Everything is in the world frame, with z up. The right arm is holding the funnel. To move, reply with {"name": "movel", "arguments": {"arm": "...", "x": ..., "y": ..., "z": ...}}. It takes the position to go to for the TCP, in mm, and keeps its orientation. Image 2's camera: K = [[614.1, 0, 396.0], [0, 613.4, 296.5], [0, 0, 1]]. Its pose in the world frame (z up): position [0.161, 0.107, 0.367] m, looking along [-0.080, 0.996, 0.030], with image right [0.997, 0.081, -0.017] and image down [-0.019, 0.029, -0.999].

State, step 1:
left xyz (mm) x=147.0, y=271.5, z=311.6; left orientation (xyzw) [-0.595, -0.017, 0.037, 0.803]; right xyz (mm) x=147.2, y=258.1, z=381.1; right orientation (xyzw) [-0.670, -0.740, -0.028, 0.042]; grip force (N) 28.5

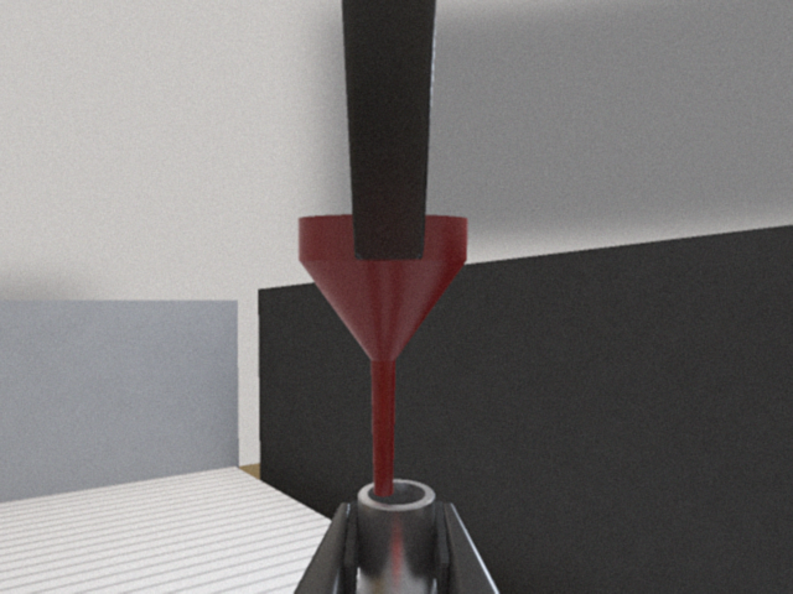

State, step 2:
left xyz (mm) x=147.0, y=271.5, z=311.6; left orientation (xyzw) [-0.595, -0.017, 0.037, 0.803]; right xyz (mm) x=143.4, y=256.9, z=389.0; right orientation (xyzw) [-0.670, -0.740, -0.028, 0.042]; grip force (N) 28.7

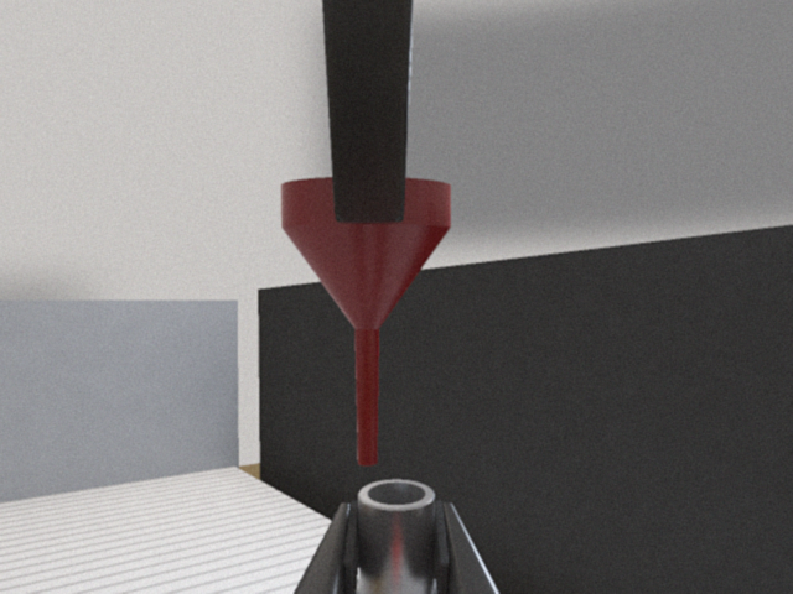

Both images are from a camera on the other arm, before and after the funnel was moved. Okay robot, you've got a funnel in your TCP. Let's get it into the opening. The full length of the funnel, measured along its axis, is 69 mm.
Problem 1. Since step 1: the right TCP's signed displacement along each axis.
x=-3.8, y=-1.2, z=7.9
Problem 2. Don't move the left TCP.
{"name": "movel", "arguments": {"arm": "left", "x": 147.0, "y": 271.5, "z": 311.6}}
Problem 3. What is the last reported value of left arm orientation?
[-0.595, -0.017, 0.037, 0.803]
